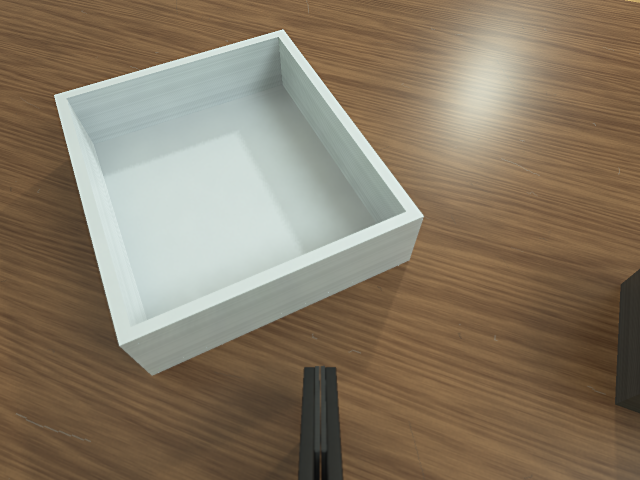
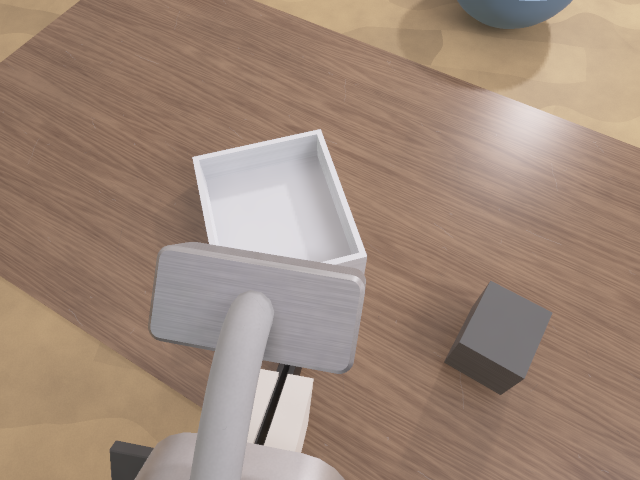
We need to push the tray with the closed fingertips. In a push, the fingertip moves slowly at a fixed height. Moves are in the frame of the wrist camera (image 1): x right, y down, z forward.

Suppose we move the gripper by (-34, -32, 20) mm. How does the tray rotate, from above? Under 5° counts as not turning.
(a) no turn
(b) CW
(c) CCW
b

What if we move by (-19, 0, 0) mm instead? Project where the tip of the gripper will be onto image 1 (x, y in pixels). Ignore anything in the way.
(253, 400)

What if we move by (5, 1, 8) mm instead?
(335, 392)
